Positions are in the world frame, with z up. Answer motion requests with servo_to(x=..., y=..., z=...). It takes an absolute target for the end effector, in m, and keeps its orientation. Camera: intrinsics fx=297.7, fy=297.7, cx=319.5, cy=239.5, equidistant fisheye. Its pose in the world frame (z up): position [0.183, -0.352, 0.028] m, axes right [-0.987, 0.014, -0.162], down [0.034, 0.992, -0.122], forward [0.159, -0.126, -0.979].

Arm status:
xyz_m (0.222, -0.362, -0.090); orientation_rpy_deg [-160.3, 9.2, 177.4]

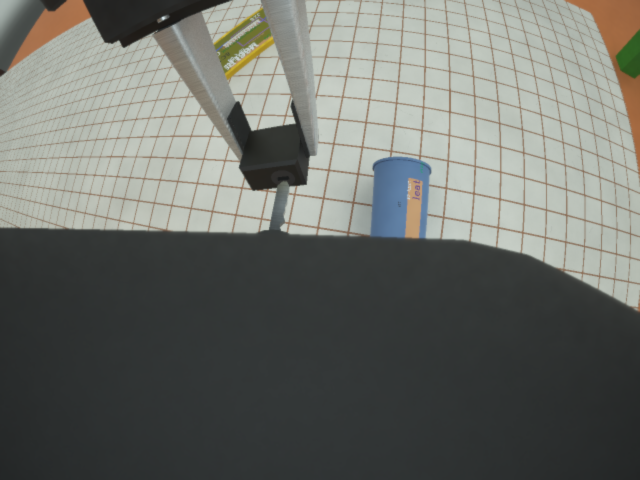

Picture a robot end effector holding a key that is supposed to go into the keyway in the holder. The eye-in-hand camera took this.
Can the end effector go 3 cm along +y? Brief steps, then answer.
Now at (0.222, -0.362, -0.090)
Move by (0.000, 0.030, 0.000)
x: 0.222 + 0.000 = 0.222
y: -0.362 + 0.030 = -0.332
z: -0.090 + 0.000 = -0.090
Final answer: servo_to(x=0.222, y=-0.332, z=-0.090)

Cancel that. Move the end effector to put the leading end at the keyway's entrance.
servo_to(x=0.225, y=-0.367, z=-0.098)
